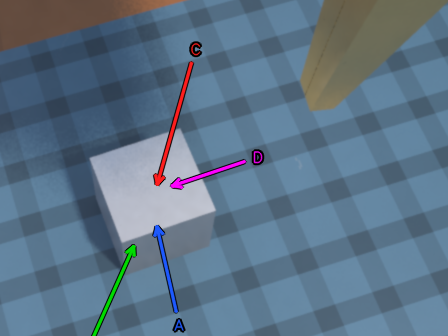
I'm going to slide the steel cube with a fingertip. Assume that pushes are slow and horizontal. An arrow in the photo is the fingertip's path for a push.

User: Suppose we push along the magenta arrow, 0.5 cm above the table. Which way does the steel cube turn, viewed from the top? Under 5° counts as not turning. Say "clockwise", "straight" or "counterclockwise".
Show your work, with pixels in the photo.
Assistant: The push goes from [244, 161] to [172, 185].
In the photo, it goes mostly left.
The center of mass is at [151, 203]. Projected to the push's height, it's at [151, 216].
The push's line passes above the center of mass.
Pushing left, above the center of mass, turns it counterclockwise.
Answer: counterclockwise
